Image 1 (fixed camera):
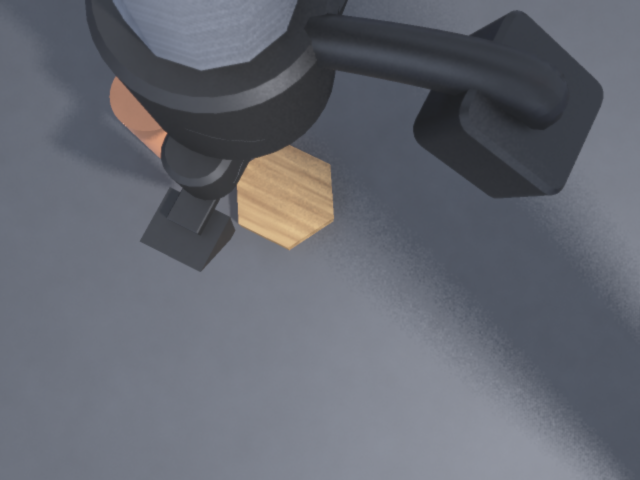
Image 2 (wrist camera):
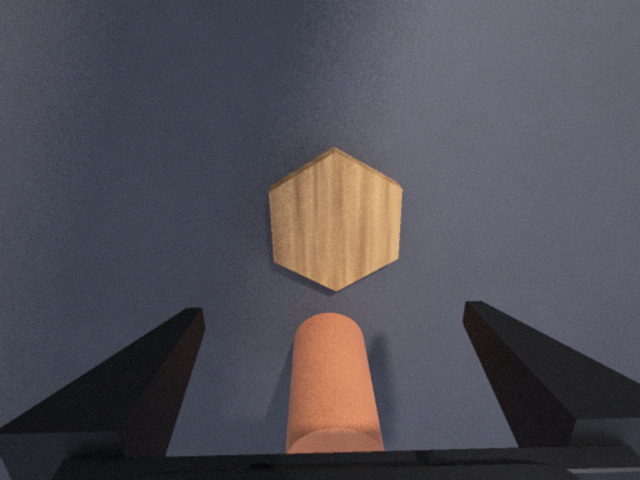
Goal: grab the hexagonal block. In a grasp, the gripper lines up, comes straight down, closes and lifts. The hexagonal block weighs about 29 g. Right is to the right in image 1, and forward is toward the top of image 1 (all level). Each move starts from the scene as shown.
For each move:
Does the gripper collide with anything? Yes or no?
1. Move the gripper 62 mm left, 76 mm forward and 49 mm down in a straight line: Yes
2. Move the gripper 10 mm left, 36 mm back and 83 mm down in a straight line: Yes
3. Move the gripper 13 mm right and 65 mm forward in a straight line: No
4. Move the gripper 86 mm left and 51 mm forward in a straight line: No
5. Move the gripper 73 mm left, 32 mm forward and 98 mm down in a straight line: Yes
